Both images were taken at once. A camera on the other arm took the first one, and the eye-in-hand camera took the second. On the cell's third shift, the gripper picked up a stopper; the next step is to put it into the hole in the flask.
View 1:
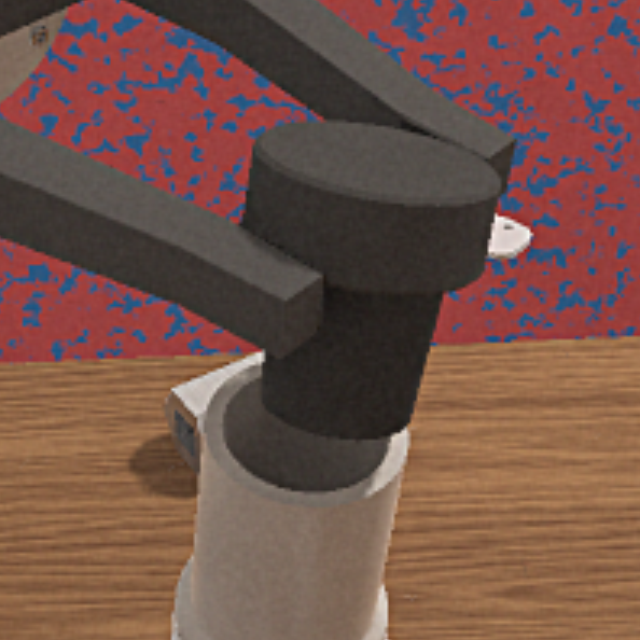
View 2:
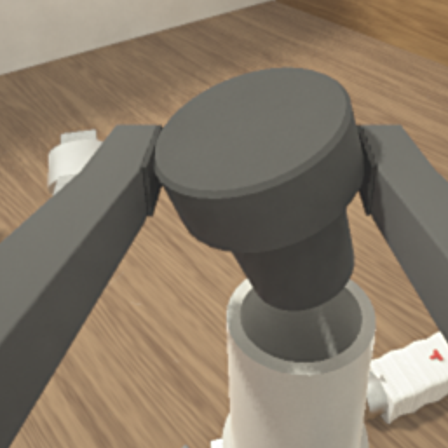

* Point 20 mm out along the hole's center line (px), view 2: (303, 249)
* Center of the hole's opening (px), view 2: (300, 312)
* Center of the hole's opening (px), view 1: (306, 428)
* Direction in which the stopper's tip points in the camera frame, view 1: [-0.15, 0.94, 0.31]
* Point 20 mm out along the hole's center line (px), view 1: (317, 348)
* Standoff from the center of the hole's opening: 0.0108 m
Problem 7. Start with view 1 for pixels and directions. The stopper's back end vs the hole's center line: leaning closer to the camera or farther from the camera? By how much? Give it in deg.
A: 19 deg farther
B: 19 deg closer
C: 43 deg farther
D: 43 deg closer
A
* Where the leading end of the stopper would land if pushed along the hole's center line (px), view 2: (300, 296)
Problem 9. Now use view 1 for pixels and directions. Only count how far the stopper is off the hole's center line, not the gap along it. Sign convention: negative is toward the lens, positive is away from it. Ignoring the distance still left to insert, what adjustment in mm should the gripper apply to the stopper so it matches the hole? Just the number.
3.4
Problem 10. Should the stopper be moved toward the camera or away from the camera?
away from the camera
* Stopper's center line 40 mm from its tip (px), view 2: (257, 144)
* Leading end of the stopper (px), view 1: (335, 403)
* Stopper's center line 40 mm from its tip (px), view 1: (372, 192)
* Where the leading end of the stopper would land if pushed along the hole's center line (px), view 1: (329, 445)
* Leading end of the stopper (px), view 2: (301, 264)
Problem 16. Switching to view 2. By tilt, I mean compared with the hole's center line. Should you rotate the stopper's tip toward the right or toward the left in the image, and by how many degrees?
Toward the left, 15°
